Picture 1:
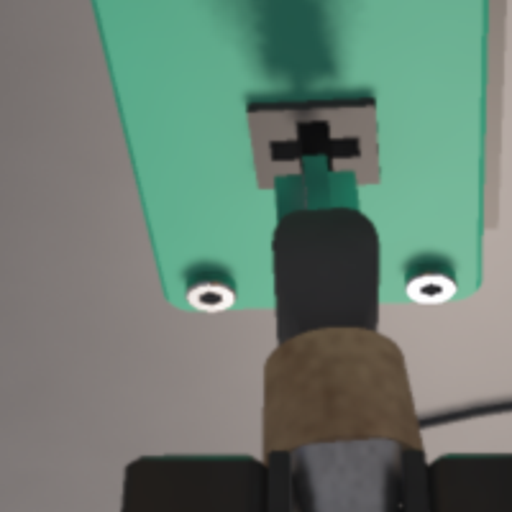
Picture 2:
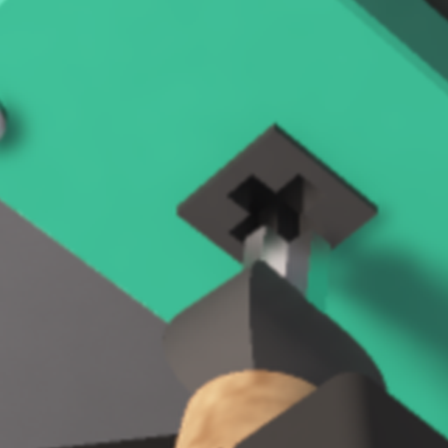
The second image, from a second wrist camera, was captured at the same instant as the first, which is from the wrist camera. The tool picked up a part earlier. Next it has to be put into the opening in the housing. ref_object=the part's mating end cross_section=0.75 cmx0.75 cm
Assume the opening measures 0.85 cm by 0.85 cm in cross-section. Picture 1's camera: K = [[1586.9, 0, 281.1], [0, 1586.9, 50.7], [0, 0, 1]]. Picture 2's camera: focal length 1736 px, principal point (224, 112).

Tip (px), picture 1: (314, 179)
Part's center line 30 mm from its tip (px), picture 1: (345, 483)
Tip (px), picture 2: (287, 257)
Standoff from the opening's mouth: 4.5 mm
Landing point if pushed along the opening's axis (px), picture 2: (288, 223)
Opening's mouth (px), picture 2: (276, 214)
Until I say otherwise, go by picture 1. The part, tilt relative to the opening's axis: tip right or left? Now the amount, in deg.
Left, 4°
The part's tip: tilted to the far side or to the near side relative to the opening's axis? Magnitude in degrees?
0°
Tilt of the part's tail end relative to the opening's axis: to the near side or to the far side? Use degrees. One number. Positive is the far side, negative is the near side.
0
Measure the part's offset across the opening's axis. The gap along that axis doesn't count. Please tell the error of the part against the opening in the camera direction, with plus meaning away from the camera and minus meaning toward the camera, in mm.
-1.4 mm
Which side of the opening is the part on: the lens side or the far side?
the lens side
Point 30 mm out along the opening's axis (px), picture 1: (317, 439)
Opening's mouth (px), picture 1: (314, 149)
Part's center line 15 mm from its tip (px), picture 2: (273, 388)
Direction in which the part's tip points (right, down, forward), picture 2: [0.10, -0.58, 0.81]
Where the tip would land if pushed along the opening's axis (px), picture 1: (314, 140)
